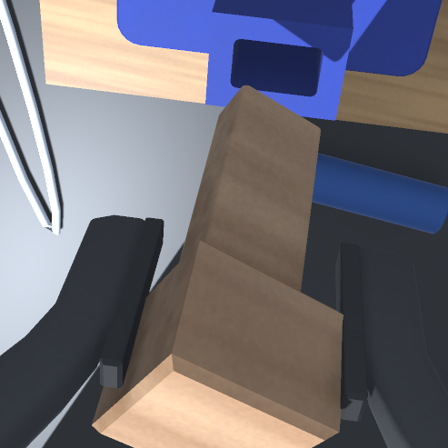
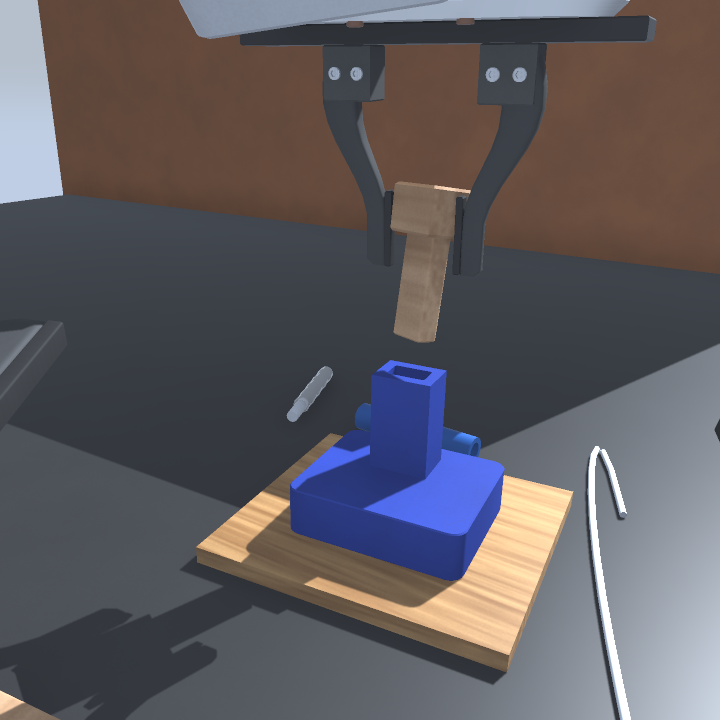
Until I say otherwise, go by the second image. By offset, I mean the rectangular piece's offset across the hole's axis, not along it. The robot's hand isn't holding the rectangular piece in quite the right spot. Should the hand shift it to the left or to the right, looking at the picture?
It should shift it to the left.
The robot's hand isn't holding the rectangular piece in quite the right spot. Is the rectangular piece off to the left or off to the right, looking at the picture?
It's off to the right.
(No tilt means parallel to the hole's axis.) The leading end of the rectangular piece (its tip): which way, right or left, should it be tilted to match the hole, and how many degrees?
Right, 5.6°
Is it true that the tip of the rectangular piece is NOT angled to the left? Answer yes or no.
no
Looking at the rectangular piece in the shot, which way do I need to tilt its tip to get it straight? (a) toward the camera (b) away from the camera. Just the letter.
b
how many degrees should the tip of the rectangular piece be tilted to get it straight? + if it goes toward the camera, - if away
-7.4°
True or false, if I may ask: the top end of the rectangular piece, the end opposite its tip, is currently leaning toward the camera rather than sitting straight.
False
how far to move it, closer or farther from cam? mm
closer, 2.6 mm
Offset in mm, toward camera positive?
-2.6 mm
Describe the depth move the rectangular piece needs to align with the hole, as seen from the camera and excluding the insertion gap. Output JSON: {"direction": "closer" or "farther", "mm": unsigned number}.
{"direction": "closer", "mm": 2.6}
